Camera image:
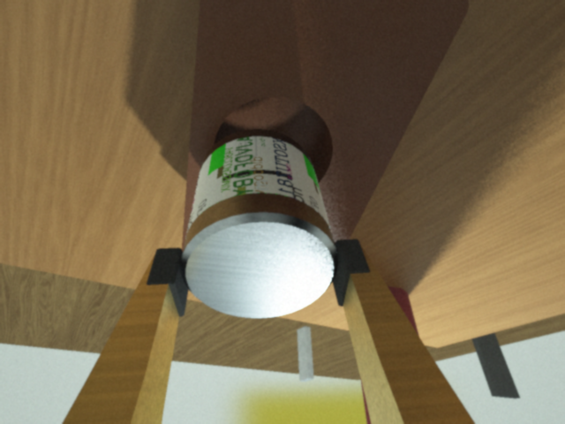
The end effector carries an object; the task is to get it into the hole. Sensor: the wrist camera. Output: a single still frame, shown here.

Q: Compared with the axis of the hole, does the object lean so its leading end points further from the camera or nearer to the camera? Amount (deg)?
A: 0.0°
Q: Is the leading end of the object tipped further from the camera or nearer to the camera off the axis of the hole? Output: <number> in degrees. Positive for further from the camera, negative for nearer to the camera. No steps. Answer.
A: 0.0
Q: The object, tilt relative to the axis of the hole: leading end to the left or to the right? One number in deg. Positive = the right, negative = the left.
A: 0.4
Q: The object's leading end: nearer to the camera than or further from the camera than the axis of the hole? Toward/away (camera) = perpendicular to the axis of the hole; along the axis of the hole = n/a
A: further
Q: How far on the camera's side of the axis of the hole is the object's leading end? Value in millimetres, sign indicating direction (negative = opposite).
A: -7
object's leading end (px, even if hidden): [257, 179]
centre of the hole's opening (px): [273, 156]
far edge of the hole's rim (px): [276, 202]
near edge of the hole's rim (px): [270, 96]
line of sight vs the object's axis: 34.1°
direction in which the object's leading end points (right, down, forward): [-0.08, -0.65, 0.76]
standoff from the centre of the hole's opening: 9 mm
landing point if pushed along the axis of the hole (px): [257, 170]
